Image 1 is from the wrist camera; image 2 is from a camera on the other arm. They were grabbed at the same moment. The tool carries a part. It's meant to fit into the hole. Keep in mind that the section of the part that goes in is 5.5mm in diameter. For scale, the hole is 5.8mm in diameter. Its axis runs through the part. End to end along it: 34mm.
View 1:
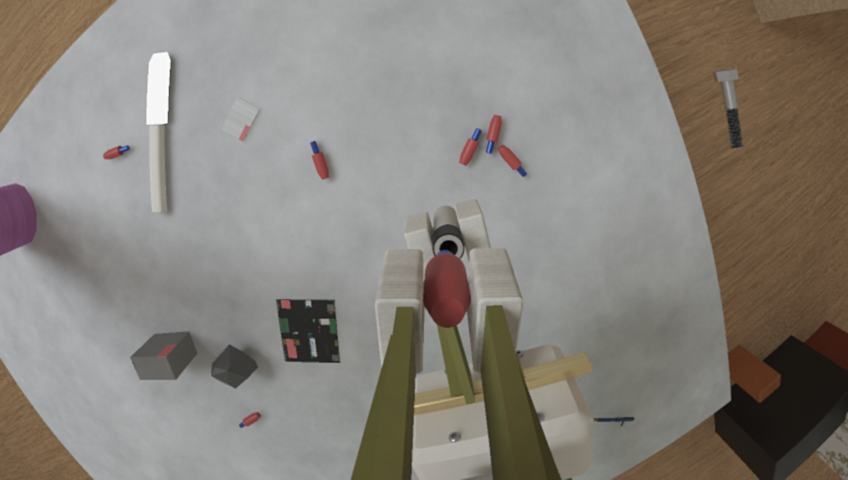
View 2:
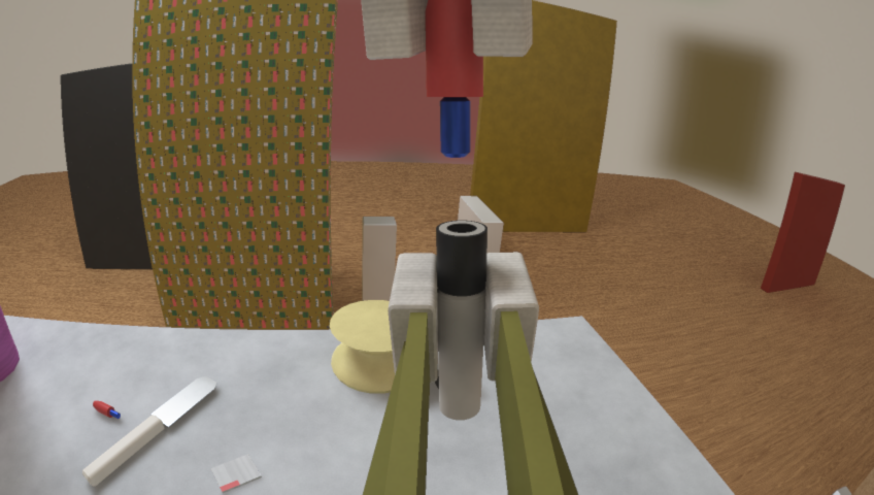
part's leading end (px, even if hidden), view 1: (444, 259)
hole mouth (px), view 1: (448, 248)
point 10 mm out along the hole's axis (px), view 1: (449, 259)
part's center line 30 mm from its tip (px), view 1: (447, 305)
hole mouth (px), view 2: (461, 228)
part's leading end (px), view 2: (455, 156)
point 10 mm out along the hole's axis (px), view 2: (461, 176)
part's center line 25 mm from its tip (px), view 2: (454, 20)
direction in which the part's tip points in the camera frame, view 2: [0.01, 0.94, 0.35]
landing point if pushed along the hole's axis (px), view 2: (455, 225)
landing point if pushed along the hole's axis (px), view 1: (443, 245)
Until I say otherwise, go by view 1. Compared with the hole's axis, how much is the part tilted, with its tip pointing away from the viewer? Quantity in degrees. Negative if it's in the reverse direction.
0
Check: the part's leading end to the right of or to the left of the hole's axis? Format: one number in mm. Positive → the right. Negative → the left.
-1.4
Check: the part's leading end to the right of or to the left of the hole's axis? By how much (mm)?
left, 1.4 mm
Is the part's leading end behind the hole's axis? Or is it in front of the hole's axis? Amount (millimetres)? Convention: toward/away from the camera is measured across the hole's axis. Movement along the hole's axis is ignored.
in front, 1.3 mm
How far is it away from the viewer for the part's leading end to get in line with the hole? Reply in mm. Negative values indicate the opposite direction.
1.3
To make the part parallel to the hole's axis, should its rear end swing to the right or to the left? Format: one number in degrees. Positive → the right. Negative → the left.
0
